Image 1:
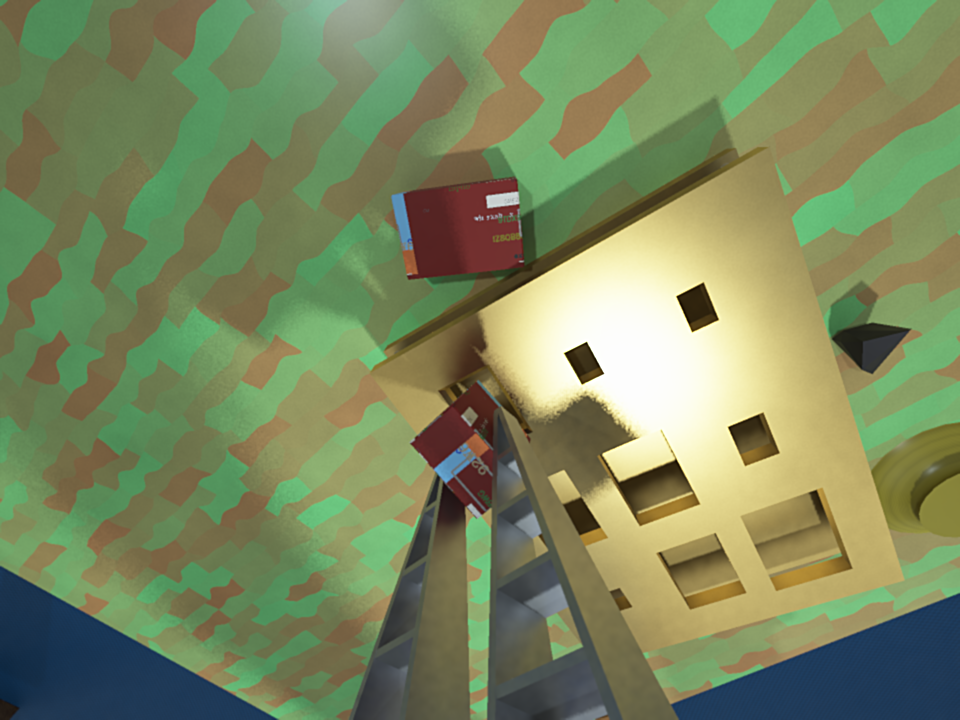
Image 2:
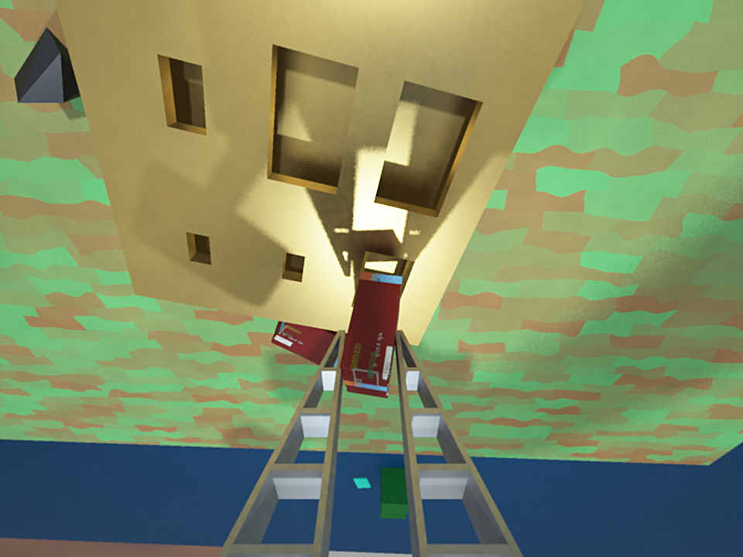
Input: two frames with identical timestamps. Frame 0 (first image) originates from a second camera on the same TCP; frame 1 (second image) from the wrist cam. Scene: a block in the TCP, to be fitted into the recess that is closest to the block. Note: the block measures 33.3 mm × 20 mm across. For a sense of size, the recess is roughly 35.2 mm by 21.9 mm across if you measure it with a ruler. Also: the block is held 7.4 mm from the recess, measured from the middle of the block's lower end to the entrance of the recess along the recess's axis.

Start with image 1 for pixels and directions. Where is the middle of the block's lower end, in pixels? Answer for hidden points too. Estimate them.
(487, 423)

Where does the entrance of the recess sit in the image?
(486, 411)

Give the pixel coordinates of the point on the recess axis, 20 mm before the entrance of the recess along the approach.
(483, 437)

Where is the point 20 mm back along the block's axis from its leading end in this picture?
(479, 436)

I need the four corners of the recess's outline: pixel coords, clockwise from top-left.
(444, 392), (486, 369), (527, 430), (485, 449)

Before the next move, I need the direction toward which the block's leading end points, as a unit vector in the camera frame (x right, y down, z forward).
[0.17, -0.12, 0.98]

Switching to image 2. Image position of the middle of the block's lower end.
(381, 292)

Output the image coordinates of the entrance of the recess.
(381, 285)

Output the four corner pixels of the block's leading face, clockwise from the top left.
(362, 271), (401, 276), (398, 309), (365, 305)

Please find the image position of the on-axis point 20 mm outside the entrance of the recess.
(381, 310)

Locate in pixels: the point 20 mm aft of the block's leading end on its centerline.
(375, 326)

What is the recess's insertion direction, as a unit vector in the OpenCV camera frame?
[0.03, -0.62, 0.79]

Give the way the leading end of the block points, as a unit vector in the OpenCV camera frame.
[0.17, -0.81, 0.56]

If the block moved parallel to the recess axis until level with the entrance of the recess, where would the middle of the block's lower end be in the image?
(381, 283)

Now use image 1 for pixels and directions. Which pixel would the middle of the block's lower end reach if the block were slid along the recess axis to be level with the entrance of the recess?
(488, 414)

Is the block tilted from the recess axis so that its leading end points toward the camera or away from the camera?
Away

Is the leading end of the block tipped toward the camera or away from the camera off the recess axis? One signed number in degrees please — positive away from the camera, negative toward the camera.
17.8

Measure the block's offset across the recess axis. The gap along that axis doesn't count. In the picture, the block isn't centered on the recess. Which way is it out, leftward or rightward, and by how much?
Rightward, 1 mm

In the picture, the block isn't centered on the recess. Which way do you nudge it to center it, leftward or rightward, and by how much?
Leftward, 1 mm

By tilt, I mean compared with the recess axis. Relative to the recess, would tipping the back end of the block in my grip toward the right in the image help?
Yes

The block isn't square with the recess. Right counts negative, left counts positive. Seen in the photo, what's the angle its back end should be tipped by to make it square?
-7.4°

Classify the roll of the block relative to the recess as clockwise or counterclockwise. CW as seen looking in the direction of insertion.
Counterclockwise

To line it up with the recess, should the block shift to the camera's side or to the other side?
the camera's side

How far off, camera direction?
1 mm too far from the camera.
